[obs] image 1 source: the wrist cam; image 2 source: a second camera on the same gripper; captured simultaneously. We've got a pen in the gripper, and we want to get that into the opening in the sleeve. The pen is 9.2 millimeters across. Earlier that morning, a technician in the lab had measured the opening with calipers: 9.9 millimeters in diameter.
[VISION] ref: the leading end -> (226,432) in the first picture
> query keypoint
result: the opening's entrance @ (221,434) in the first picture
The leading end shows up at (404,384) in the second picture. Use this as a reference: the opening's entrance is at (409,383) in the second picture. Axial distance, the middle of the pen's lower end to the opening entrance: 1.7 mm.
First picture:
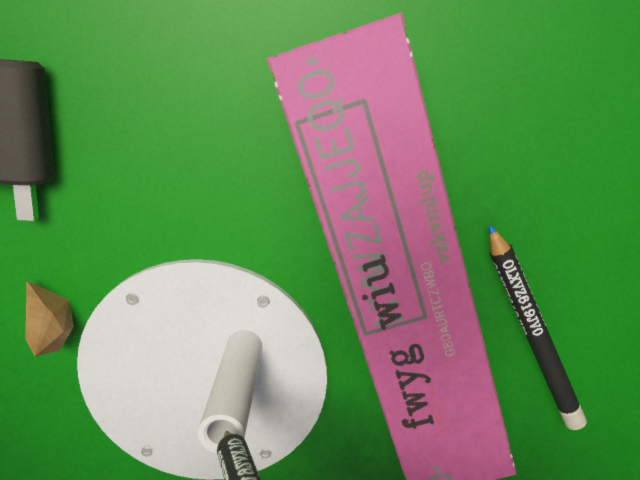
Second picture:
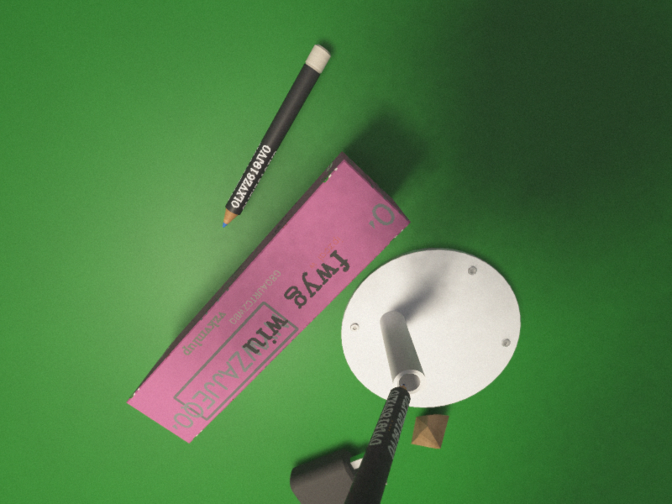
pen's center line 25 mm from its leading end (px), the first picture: (239,471)
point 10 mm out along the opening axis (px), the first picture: (215,456)
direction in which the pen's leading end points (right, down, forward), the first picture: [-0.31, -0.10, 0.95]
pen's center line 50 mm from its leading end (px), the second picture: (379,455)
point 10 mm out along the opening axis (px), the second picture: (414,398)
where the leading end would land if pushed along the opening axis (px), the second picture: (403,382)
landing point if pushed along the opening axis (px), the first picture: (227,428)
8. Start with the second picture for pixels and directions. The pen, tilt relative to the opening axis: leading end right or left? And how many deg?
right, 16 deg
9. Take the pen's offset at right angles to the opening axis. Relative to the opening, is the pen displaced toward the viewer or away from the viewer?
Toward the viewer
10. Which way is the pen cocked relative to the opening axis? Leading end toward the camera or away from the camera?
away
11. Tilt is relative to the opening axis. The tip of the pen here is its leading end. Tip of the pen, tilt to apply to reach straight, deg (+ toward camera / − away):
15°
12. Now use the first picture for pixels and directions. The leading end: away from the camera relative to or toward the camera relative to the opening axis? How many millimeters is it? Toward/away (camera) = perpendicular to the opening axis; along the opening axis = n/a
toward, 2.7 mm
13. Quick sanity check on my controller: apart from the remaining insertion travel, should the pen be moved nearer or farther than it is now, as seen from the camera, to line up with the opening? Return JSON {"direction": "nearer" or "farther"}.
{"direction": "farther"}
